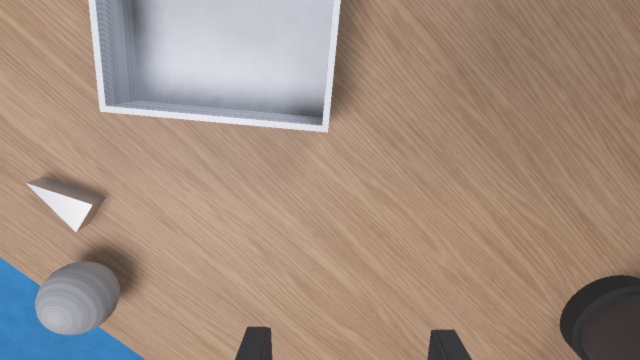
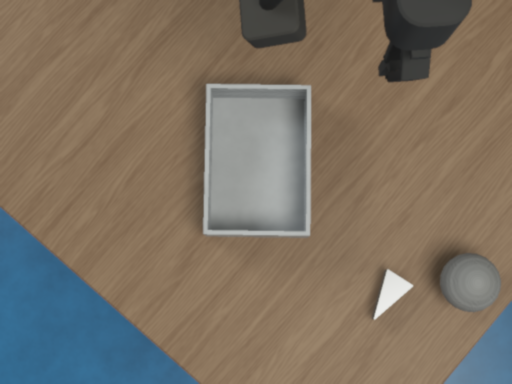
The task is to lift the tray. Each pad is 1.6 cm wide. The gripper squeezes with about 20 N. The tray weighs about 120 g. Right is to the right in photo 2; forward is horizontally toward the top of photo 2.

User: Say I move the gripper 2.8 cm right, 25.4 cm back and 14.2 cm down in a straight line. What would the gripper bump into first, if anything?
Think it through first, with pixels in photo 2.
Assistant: Path of the gripper's tip: [384, 33] to [395, 330]
Height above the table: 17.5 cm to 3.3 cm
Nothing is in the way.
Answer: Nothing
